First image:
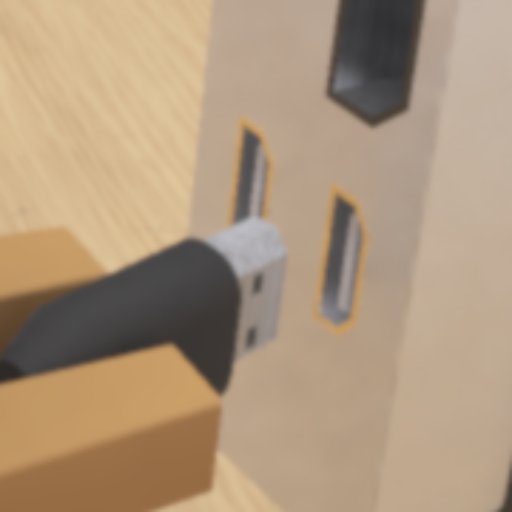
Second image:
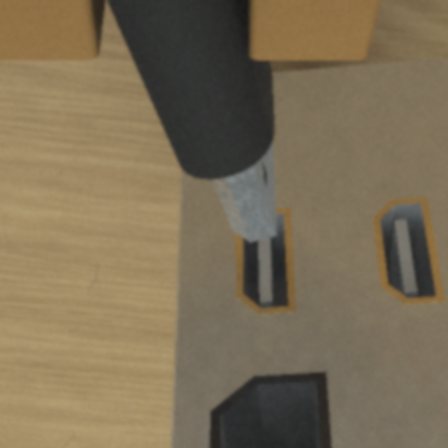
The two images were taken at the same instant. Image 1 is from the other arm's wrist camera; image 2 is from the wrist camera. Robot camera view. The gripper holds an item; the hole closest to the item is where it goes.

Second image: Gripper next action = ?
Tilt the item's back end 12 degrees right, pivoting on its leading end. Shift the item 0.5 mm right and 0.7 mm to the far side. Then slide it straight in.
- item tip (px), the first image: [266, 285]
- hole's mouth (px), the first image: [342, 265]
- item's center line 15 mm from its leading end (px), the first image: [160, 340]
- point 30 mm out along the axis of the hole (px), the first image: [90, 340]
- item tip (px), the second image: [254, 193]
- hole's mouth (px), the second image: [264, 259]
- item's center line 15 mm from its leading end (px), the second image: [207, 61]
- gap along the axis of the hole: 10.1 mm
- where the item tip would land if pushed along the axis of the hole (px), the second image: [260, 264]
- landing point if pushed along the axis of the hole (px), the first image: [346, 261]

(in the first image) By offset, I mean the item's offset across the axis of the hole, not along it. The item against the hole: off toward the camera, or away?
toward the camera

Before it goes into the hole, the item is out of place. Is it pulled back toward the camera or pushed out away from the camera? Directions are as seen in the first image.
Pulled back

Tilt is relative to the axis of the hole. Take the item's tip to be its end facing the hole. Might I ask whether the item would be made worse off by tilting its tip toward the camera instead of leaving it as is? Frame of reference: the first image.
No

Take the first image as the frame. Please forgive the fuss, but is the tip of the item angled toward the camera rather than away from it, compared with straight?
No
